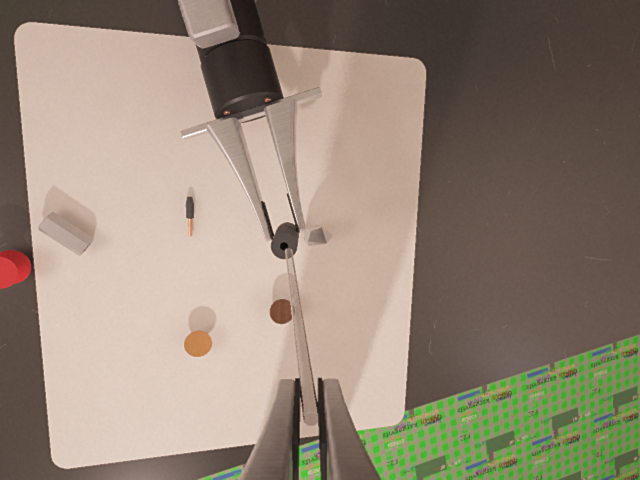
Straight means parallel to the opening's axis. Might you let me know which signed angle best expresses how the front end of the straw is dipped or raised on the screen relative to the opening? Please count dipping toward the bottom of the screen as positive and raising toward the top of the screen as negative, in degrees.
-5°

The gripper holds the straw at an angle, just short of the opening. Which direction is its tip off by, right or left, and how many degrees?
Left, 5 degrees

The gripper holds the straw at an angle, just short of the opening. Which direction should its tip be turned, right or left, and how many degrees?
Right, 5 degrees

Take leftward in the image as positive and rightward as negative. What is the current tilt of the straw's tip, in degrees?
5°

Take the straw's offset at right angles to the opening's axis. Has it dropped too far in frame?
No

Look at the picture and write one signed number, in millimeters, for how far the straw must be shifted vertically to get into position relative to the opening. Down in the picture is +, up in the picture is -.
+3.0 mm

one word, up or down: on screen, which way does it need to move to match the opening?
down

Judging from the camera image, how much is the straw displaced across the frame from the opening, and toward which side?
4.9 mm toward the right

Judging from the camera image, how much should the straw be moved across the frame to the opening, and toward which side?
4.9 mm toward the left

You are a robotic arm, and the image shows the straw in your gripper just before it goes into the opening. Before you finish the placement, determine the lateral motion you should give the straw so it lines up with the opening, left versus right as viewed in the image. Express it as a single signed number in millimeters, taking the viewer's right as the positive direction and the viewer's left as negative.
-4.9 mm
